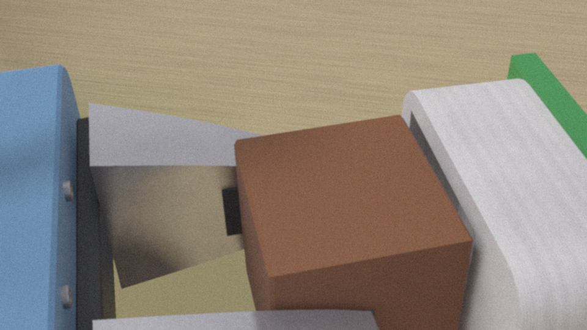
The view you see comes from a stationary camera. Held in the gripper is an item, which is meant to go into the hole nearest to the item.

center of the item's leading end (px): (427,242)
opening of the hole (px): (430,236)
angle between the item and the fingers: 0 degrees
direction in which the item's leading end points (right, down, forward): [0.98, -0.16, 0.15]
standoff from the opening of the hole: 2.9 mm
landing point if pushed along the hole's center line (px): (438,240)
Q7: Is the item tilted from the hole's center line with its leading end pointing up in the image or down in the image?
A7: up
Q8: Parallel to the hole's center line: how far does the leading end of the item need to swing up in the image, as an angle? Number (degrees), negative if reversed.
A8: -2
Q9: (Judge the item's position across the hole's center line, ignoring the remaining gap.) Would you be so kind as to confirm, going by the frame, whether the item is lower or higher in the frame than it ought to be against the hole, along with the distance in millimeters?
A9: Lower, 1.2 mm
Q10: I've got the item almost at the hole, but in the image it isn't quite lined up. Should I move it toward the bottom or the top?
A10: top
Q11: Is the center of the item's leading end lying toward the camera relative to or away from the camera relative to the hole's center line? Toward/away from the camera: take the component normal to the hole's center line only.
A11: toward
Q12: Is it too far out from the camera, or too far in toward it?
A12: Too far in toward the camera, 5.9 mm.
